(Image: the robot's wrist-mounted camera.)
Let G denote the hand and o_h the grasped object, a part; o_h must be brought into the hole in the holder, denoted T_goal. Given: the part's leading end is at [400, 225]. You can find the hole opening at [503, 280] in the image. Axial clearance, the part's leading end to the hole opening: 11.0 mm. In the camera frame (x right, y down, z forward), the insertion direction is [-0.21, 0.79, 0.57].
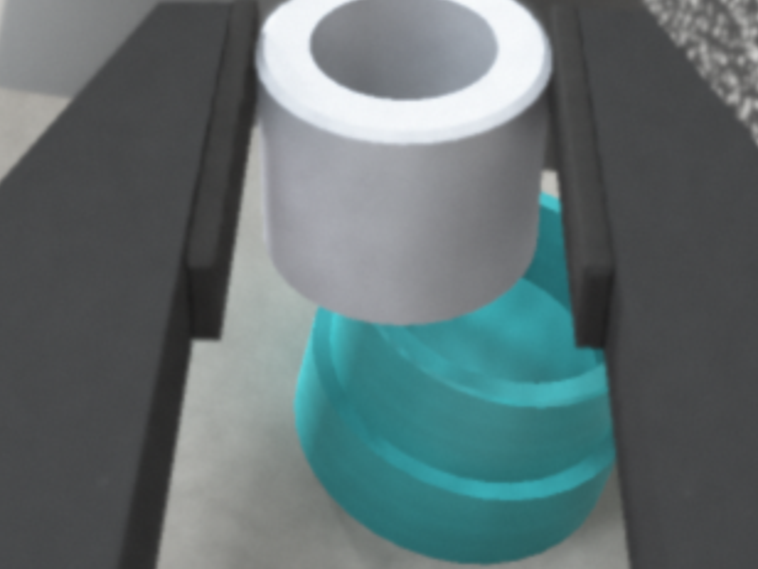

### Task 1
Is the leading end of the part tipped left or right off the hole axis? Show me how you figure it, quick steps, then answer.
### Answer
Leading end at [400, 225]
20 mm back along its center line: [403, 59]
If it were straight, that would be at [447, 68]
The difference has a component of 44.1 px left
At about 11.01 px/mm, that's 44.1 / 11.01 = 4.0 mm
Its rear end leans asin(4.0 / 20) = 12° that way, so its leading end points right
So: Right
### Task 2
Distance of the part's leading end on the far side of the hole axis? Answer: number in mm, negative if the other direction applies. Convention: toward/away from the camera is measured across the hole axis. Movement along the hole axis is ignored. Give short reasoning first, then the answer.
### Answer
Leading end at [400, 225], hole at [503, 280]
Gap along the axis ≈ 11.0 mm
Pushed straight in, it lands at [377, 302]
Its miss has a component of 62.1 px to the near side
Scale that way ≈ 6.83 px/mm
Offset = 62.1 / 6.83 = 9.1 mm
So: -9.1
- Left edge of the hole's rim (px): [381, 237]
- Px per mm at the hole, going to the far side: 6.6
